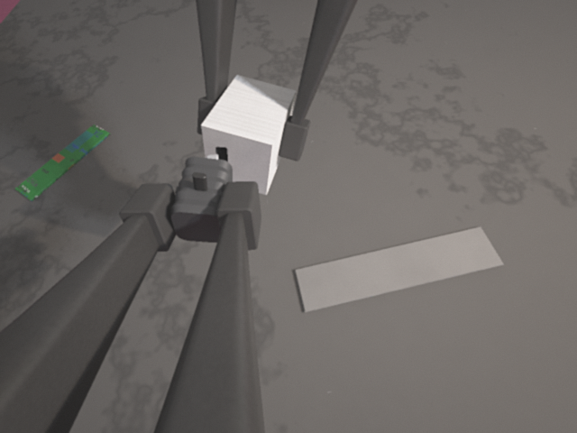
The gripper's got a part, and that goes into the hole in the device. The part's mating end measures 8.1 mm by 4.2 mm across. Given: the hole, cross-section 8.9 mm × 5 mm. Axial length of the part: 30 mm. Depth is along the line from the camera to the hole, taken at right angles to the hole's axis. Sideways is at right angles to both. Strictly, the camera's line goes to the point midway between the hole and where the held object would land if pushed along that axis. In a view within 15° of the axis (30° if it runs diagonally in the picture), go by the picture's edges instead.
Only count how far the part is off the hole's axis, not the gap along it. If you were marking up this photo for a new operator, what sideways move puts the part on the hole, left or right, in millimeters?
Right, 1.6 mm
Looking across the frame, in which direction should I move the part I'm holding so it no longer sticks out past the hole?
To the right.
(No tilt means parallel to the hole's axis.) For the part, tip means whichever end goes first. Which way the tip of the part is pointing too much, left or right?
It points too much to the left.
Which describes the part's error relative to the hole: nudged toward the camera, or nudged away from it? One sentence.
It's nudged toward the camera.
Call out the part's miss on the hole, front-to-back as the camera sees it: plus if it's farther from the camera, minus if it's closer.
-3.8 mm
